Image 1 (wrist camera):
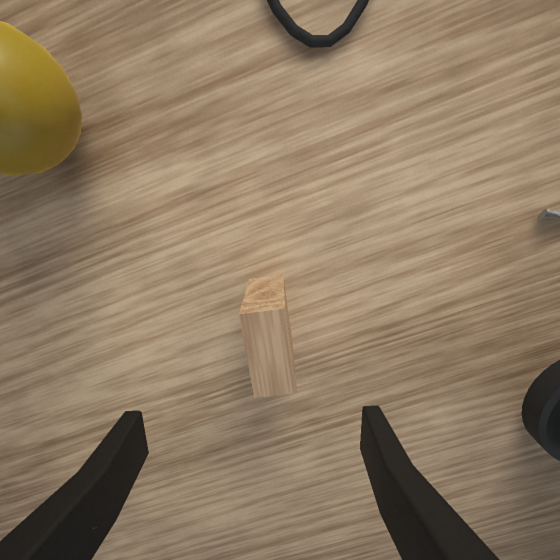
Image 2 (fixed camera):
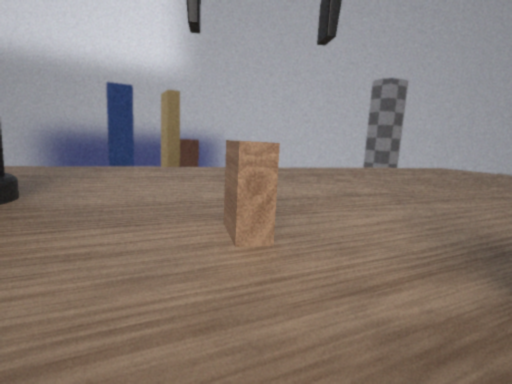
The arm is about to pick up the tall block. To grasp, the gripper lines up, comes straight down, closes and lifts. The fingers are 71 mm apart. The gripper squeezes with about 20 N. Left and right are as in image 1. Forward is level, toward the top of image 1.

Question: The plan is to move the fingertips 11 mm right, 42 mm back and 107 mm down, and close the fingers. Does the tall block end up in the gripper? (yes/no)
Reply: no

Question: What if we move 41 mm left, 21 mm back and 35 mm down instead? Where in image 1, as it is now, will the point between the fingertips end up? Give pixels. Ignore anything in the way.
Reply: [168, 410]

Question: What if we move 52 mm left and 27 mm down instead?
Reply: [130, 381]

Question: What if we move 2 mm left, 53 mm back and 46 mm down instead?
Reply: [258, 449]

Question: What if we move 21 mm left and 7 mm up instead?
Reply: [184, 448]

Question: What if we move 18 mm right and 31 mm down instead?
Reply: [301, 376]

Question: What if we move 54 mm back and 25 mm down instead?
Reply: [260, 487]

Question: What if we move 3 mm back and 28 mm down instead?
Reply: [257, 386]
